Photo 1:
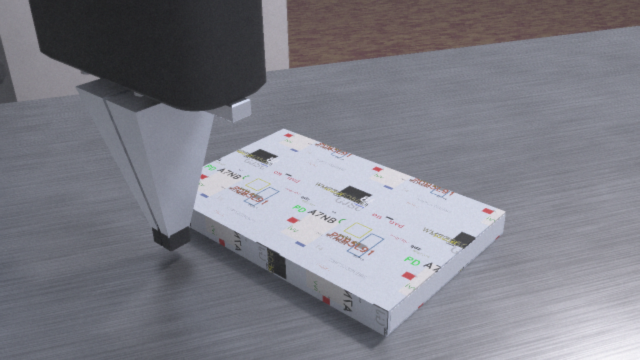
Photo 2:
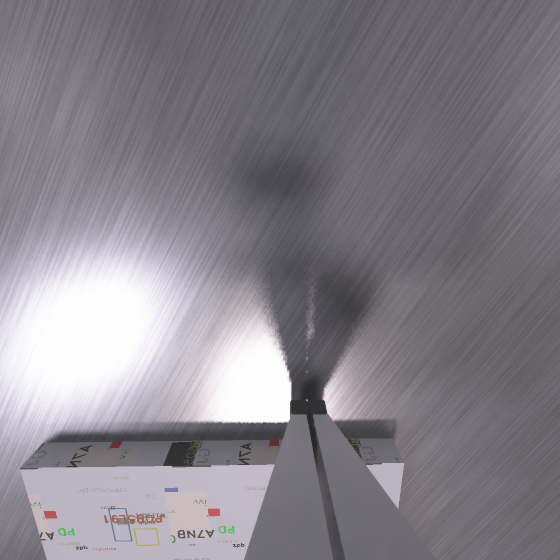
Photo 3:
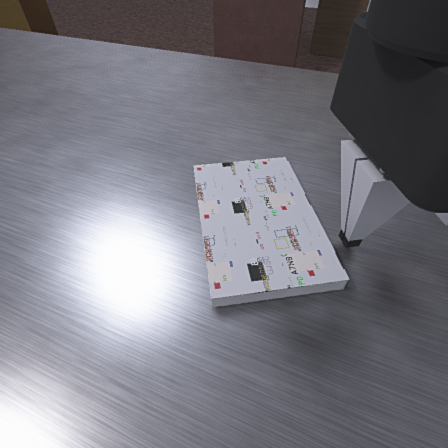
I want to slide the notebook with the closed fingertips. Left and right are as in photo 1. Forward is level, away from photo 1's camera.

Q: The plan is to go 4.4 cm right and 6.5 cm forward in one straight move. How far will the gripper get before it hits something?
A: About 1.2 cm
